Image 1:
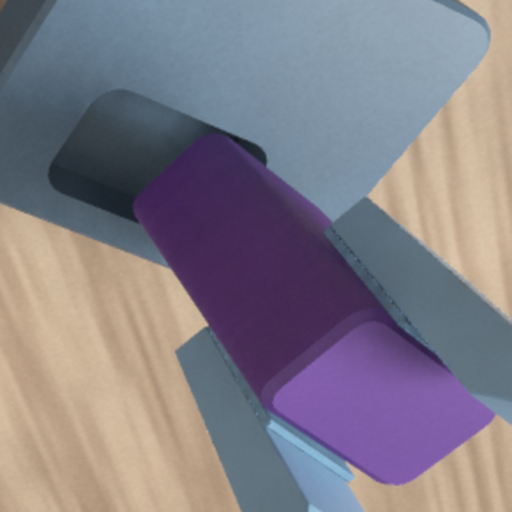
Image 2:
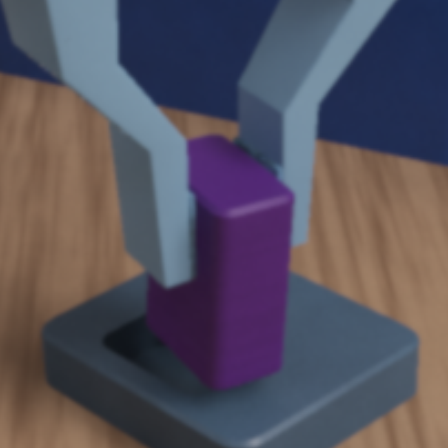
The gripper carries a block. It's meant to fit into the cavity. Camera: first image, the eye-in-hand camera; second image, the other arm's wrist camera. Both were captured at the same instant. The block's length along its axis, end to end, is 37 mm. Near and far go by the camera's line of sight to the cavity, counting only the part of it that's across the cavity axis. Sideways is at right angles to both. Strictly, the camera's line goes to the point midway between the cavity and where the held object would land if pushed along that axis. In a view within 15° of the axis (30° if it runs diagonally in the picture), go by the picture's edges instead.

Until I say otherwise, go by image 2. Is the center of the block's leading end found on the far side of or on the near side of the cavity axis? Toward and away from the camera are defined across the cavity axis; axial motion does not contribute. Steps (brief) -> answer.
Image 2: leading end at (212, 347), cavity at (178, 350)
Image 1: leading end at (227, 210), cavity at (157, 168)
Let g be the gap along the axis, d the offset away from image 2's camera, and s the offset to the right in image 2
s ≈ 6.5 mm
In image 2 it looks 0.3 mm out along the axis: 0.83 g + 0.55 d - 0.01 s = 0.3
In image 1 it looks 9.5 mm out along the axis: 0.62 g - 0.77 d + 0.17 s = 9.5
Solving: g = 5.0 mm, d = -6.9 mm
So: Near side
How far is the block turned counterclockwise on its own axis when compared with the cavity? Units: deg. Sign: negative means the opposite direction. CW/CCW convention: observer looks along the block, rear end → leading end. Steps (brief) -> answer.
Across its leading end, its midline runs from (179, 357) to (245, 336)
Matched to the cavity, that would run from (184, 361) to (240, 332)
So it's rolled about 14° clockwise
So: -14
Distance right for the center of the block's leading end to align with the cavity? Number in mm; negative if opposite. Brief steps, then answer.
Leading end at (212, 347), cavity at (178, 350)
Gap along the axis ≈ 5.0 mm
Pushed straight in, it lands at (213, 369)
Its miss has a component of 34.6 px right
Scale that way ≈ 5.28 px/mm
Offset = 34.6 / 5.28 = 6.6 mm
So: -6.6
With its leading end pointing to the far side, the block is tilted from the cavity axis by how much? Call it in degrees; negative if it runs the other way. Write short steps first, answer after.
If it were straight, the block would be seen about 57° from end-on
It's seen about 55° from end-on
Its rear end leans 57 - 55 = 2° to the near side, so its leading end points to the far side
So: +2
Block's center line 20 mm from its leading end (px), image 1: (302, 303)
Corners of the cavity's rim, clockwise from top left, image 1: (106, 80), (279, 153), (203, 249), (36, 183)
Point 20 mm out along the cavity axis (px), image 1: (211, 254)
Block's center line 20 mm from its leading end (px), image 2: (216, 255)
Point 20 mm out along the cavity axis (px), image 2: (174, 260)
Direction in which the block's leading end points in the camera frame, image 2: [0.00, 0.84, 0.54]
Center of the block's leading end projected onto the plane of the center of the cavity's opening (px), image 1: (213, 190)
